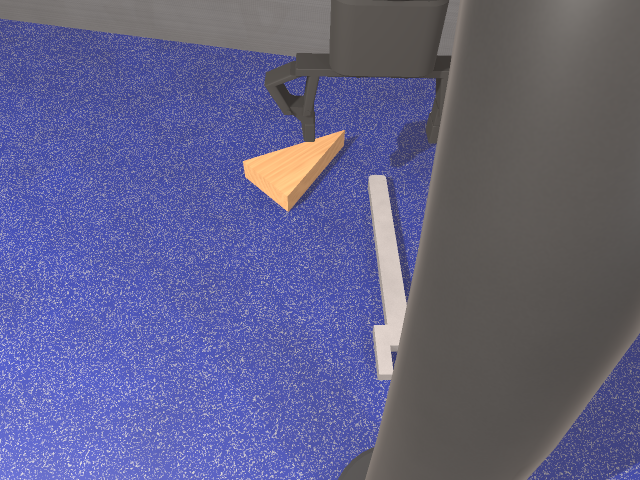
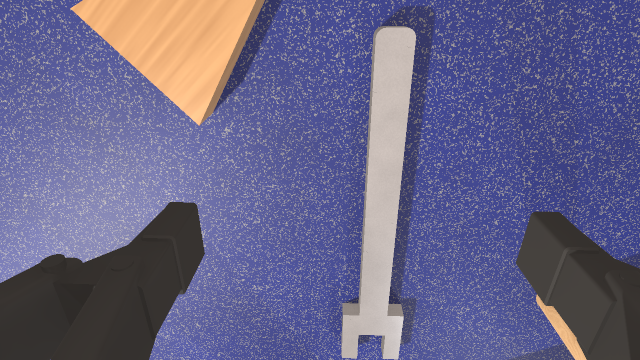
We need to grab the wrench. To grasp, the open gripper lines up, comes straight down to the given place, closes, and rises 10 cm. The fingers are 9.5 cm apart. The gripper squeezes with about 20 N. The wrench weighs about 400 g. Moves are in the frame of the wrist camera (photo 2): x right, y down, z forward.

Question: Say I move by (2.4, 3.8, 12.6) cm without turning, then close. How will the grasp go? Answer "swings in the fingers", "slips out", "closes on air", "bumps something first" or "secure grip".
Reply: secure grip

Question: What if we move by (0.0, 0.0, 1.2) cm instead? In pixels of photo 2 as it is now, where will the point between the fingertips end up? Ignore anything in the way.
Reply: (356, 228)

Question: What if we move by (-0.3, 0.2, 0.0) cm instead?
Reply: (351, 240)

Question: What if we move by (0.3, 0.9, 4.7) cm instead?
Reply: (355, 239)

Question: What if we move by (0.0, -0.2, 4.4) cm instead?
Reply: (348, 212)

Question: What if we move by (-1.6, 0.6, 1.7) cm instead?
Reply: (308, 243)

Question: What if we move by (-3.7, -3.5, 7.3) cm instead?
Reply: (269, 142)

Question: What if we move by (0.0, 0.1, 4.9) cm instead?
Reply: (347, 219)

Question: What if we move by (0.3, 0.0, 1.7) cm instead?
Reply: (363, 226)
